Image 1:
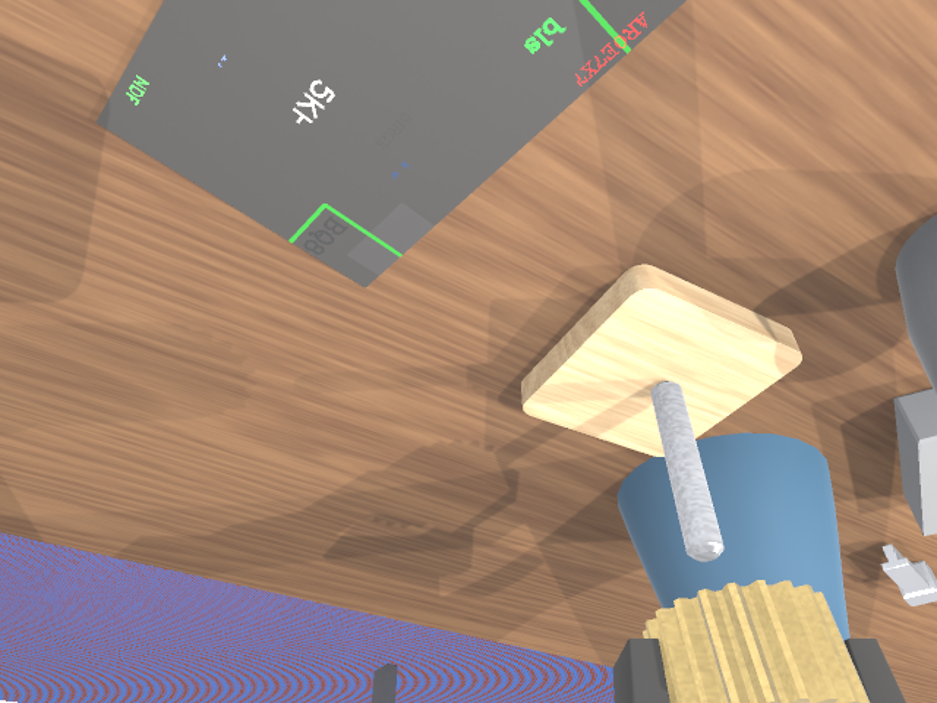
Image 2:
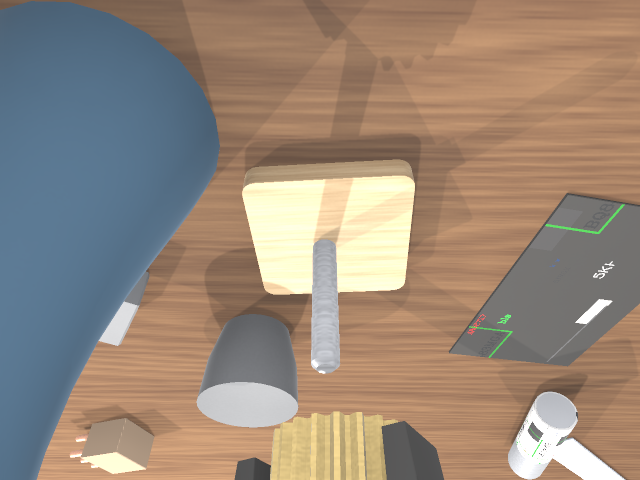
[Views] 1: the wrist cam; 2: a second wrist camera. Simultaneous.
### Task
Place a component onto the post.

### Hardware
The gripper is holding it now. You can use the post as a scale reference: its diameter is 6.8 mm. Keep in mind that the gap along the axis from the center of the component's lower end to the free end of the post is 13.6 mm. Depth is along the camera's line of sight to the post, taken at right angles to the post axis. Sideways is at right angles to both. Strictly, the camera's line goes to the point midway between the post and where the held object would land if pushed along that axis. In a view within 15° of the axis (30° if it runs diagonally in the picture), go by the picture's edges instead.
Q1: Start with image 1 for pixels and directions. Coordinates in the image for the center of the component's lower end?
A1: [732, 620]

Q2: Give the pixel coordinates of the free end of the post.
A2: [706, 556]

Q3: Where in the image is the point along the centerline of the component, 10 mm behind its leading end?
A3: [753, 684]

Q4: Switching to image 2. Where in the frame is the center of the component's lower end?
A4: [341, 436]

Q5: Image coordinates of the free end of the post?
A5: [325, 368]

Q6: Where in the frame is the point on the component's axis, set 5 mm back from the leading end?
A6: [341, 461]

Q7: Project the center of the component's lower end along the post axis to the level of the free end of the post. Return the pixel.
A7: [339, 378]

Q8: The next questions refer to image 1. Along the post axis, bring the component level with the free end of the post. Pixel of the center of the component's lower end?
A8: [712, 543]

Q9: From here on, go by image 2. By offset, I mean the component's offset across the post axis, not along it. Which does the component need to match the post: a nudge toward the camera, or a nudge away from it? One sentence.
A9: It needs a nudge toward the camera.

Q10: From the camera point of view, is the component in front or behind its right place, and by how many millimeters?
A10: Behind, 4.6 mm

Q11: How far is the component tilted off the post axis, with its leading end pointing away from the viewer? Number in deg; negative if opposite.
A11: -4

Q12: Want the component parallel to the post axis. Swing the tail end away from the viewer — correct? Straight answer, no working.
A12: No

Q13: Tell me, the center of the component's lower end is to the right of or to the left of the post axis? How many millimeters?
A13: Right, 3.2 mm

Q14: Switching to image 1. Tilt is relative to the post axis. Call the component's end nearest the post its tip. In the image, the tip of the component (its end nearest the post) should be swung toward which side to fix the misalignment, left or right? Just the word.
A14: right

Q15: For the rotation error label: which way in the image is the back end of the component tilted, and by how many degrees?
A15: Right, 4°
